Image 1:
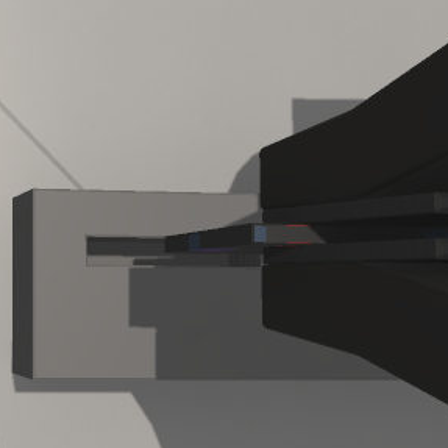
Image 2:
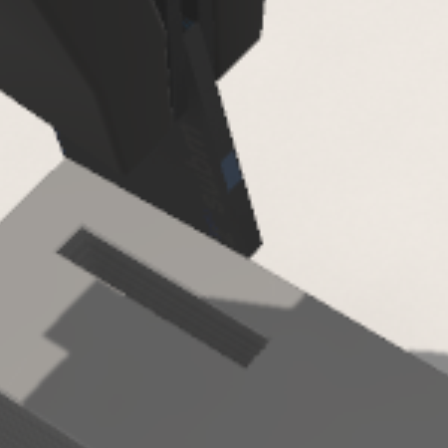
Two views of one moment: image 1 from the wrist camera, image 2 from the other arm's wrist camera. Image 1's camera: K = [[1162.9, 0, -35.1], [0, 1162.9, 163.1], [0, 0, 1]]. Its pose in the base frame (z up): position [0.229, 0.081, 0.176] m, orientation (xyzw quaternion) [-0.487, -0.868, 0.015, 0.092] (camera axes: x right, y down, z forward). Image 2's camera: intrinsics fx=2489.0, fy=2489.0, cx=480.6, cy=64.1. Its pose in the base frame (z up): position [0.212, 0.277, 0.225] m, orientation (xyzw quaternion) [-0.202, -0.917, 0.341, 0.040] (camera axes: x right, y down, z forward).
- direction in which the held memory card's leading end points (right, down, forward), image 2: [0.11, 0.65, 0.75]
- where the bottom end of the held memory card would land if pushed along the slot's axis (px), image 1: (203, 252)
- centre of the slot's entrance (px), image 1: (175, 252)
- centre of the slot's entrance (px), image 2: (160, 294)
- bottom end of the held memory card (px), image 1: (256, 246)
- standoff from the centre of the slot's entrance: 19.2 mm
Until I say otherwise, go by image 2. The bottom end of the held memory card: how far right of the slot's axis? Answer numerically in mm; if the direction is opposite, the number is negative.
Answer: 2.6
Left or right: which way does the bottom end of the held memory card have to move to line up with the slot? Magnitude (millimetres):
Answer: left, 2.6 mm
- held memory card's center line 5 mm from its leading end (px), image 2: (151, 168)
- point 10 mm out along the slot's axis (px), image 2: (144, 237)
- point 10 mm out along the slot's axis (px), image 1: (199, 248)
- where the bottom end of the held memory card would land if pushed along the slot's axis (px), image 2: (192, 312)
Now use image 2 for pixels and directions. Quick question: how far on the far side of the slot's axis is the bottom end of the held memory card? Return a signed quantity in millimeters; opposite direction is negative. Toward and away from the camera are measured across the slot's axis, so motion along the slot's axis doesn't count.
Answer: -3.4
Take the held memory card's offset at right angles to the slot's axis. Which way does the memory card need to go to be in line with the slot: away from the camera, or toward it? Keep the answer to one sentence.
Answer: It needs to go away from the camera.
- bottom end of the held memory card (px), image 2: (161, 200)
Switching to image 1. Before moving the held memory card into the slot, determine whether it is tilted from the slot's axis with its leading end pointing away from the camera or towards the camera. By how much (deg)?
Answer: away, 2°
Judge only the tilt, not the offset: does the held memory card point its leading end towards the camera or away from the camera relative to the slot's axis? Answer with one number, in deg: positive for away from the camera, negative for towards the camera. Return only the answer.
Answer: 2
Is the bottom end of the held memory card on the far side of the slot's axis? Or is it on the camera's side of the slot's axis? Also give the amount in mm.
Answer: far side, 4.2 mm
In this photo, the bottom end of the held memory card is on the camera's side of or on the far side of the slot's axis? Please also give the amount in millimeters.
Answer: far side, 4.2 mm
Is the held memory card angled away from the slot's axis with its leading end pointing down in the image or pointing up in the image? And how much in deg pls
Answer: 0°
